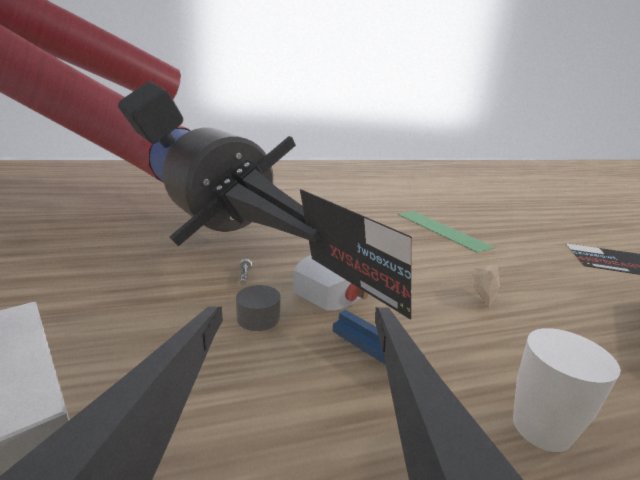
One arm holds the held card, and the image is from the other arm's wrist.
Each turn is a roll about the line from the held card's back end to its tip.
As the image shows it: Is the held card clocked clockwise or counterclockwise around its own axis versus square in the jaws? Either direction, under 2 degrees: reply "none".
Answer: Clockwise
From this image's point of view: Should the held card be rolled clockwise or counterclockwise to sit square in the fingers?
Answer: Counterclockwise
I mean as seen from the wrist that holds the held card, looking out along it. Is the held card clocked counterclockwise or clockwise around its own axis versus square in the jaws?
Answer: Counterclockwise
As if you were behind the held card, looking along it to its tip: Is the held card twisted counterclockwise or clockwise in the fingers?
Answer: Counterclockwise
